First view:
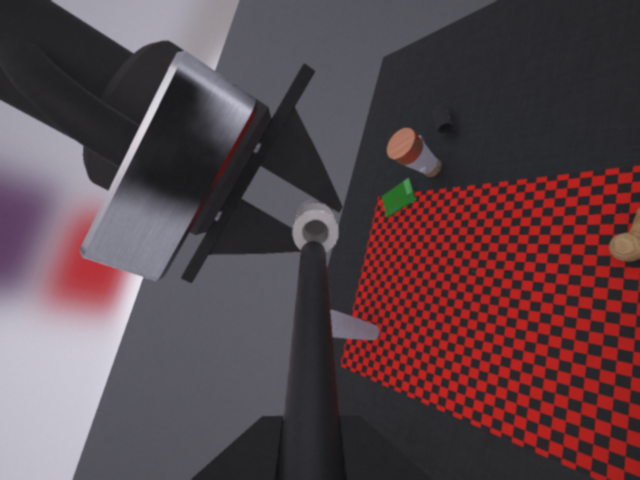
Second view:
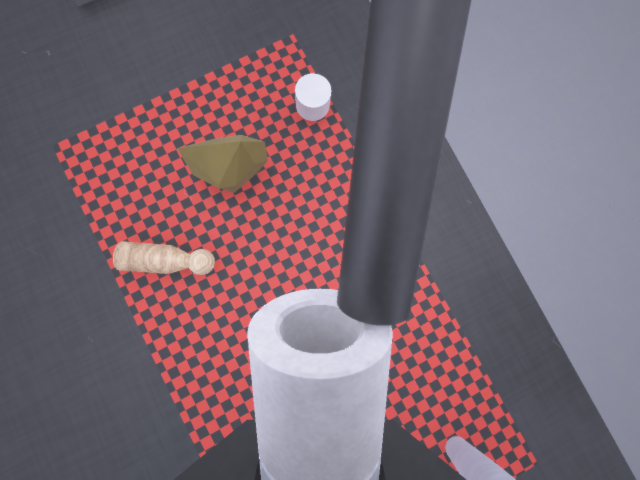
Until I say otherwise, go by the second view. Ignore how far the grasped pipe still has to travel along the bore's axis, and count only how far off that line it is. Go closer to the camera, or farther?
Closer.
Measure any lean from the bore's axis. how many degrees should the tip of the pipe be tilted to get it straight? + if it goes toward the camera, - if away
-3°
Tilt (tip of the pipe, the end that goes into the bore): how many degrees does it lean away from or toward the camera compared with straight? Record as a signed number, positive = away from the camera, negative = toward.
-3°
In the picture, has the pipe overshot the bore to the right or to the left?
It has overshot to the right.
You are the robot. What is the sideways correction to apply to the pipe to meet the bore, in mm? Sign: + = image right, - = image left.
-8 mm
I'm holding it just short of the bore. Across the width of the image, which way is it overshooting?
To the right.
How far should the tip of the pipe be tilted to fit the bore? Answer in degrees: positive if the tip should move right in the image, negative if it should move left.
+5°
